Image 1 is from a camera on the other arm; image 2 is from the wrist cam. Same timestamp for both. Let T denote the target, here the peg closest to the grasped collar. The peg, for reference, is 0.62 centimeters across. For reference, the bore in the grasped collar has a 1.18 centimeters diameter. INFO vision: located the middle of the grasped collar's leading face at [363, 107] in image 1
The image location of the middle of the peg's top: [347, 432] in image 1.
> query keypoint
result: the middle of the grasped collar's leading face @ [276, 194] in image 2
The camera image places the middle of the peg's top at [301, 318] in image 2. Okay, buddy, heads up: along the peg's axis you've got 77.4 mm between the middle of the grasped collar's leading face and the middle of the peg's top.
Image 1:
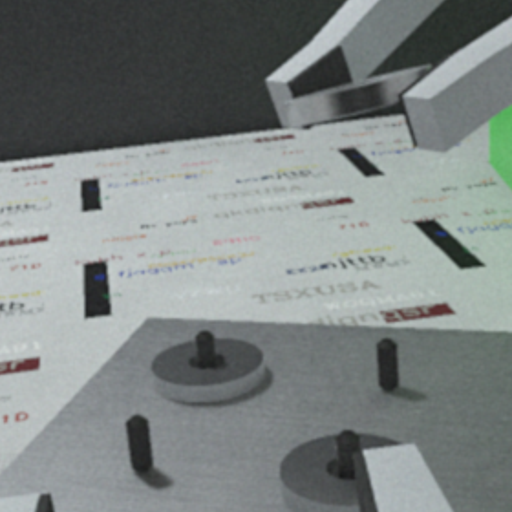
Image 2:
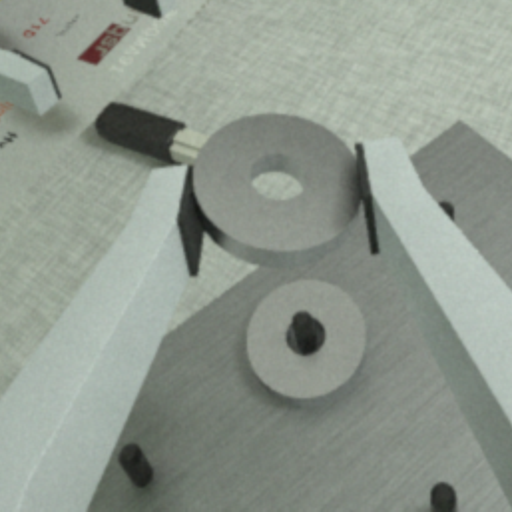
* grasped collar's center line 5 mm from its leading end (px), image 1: [358, 87]
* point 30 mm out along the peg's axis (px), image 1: [340, 318]
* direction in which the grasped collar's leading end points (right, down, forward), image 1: [0.25, 0.96, 0.12]
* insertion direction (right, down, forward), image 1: [0.10, 0.95, 0.29]
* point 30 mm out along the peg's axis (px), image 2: [286, 258]
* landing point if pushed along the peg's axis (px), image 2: [319, 371]
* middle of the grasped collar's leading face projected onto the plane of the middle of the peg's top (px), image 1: [379, 406]
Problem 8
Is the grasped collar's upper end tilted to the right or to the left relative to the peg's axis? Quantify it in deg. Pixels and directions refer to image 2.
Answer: right, 13°
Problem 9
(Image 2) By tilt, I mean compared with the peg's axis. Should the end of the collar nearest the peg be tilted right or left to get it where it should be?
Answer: right
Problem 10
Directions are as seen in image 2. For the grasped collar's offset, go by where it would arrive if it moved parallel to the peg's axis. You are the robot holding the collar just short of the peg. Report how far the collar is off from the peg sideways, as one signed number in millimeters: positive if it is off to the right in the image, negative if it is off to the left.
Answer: +1 mm
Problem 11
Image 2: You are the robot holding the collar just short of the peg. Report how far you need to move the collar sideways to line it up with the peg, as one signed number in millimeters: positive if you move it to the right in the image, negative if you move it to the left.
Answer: -1 mm
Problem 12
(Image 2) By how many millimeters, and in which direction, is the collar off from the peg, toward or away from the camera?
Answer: 16 mm toward the camera
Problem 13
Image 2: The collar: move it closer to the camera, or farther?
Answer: Farther
